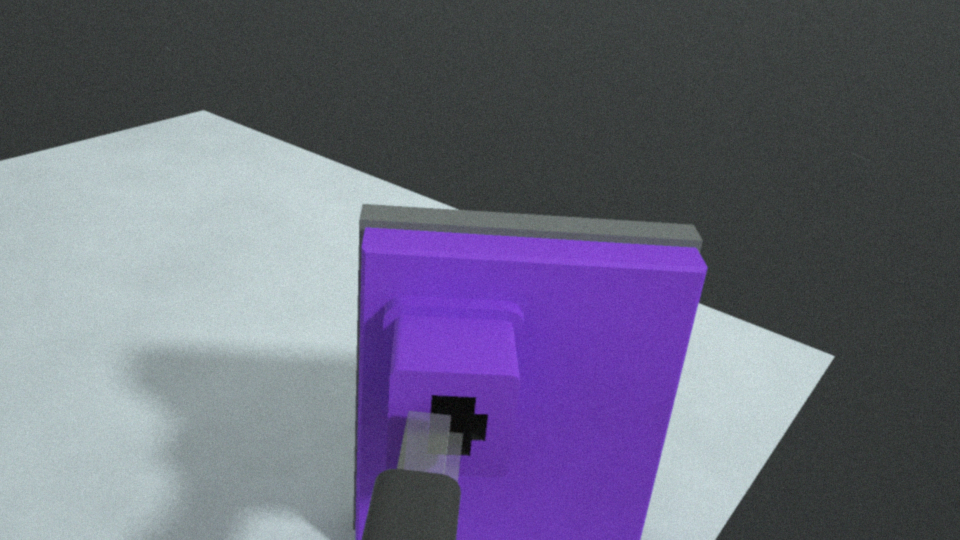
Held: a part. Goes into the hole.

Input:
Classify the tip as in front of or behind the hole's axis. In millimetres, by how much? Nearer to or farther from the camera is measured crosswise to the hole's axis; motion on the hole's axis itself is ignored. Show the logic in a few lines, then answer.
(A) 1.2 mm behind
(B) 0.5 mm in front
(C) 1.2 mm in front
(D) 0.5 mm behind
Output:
Tip at x=427, y=441, hole at x=451, y=426
Gap along the axis ≈ 2.2 mm
Pushed straight in, it lands at x=427, y=431
Its miss has a component of 5.8 px away from the viewer
Scale that way ≈ 4.87 px/mm
Offset = 5.8 / 4.87 = 1.2 mm
So: A
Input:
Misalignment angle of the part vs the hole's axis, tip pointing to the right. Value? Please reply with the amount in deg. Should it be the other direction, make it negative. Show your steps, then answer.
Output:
Tip at x=427, y=441
10 mm back along its center line: x=420, y=485
If it were straight, that would be at x=425, y=485
The difference has a component of 5.9 px to the left
At about 6.74 px/mm, that's 5.9 / 6.74 = 0.9 mm
Its rear end leans asin(0.9 / 10) = 5° that way, so its tip points to the right
So: +5
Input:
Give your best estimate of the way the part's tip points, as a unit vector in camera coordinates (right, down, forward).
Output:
[0.05, -0.47, 0.88]
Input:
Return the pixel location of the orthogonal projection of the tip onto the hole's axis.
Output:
x=451, y=435
